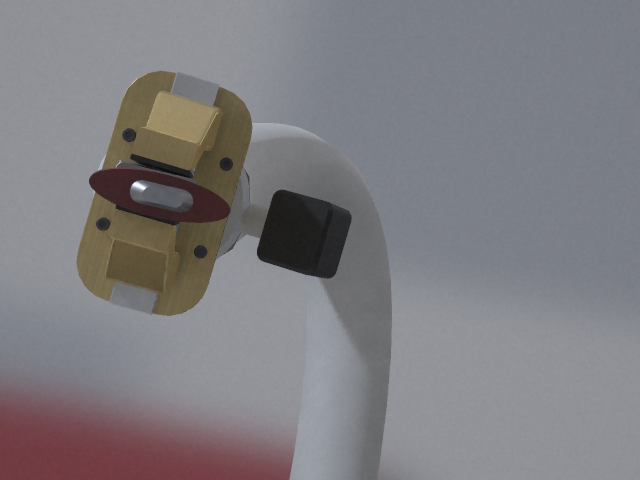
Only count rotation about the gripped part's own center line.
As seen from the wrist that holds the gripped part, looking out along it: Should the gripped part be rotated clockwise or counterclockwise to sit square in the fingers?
counterclockwise
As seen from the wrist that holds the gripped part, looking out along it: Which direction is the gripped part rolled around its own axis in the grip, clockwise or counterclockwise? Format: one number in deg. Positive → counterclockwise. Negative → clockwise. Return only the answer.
-3
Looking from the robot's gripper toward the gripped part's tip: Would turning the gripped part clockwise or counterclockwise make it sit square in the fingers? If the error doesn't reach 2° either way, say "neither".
counterclockwise
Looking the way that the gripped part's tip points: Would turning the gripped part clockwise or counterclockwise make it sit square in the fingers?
counterclockwise
